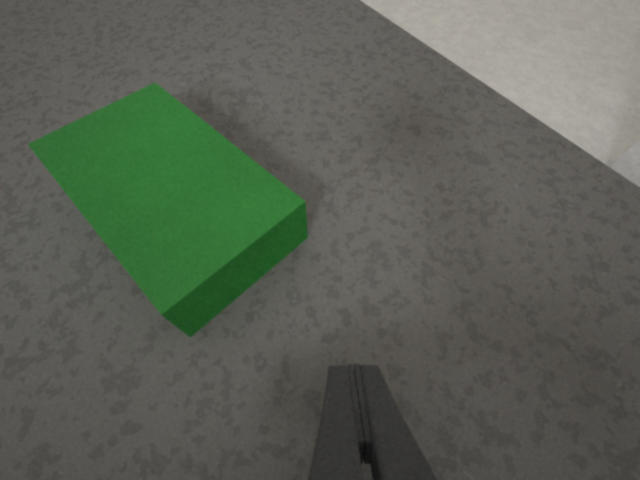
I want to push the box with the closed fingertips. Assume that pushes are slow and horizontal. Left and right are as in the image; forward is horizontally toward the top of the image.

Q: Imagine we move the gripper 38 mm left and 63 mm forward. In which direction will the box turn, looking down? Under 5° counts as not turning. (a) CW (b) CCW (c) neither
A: b

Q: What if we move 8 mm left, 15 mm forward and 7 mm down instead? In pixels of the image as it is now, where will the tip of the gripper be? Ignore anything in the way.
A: (326, 332)

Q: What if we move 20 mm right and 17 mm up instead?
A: (432, 361)
